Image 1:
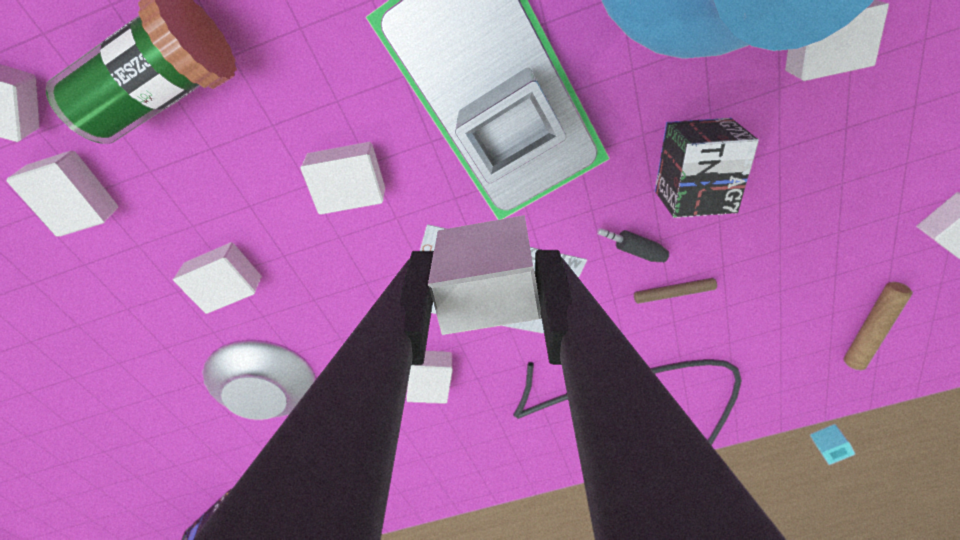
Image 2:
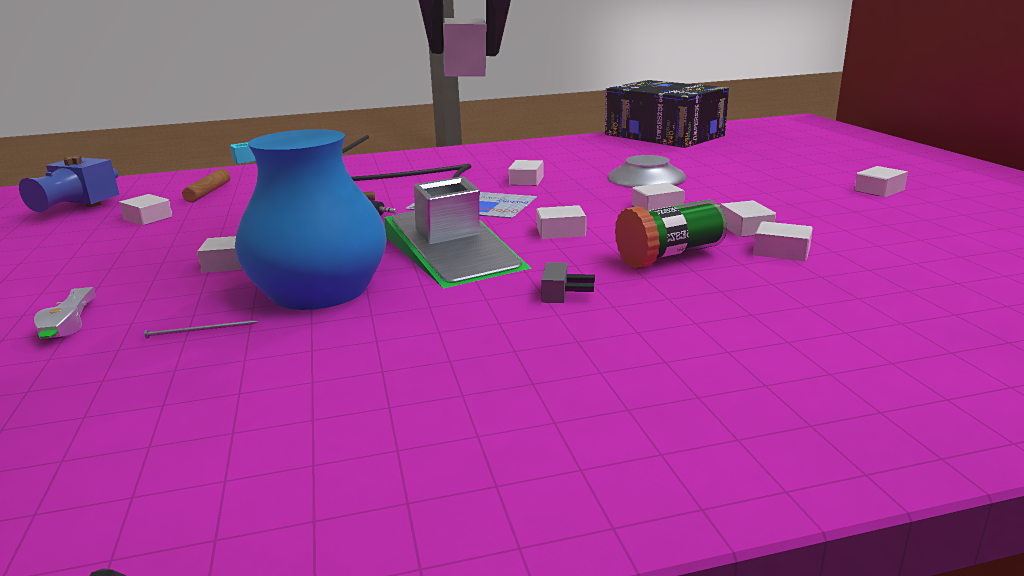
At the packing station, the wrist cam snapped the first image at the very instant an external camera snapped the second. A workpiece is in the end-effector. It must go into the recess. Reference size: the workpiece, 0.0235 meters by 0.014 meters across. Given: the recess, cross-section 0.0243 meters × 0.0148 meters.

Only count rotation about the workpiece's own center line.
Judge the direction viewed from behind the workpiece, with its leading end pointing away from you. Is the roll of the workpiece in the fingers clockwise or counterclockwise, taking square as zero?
Counterclockwise
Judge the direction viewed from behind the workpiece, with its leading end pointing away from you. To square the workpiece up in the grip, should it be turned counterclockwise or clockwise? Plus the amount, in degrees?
Clockwise, 10°
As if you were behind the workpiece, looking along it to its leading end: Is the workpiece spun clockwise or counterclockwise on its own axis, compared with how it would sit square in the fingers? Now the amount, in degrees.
Counterclockwise, 10°
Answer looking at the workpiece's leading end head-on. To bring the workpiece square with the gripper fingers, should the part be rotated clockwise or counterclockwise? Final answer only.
Counterclockwise
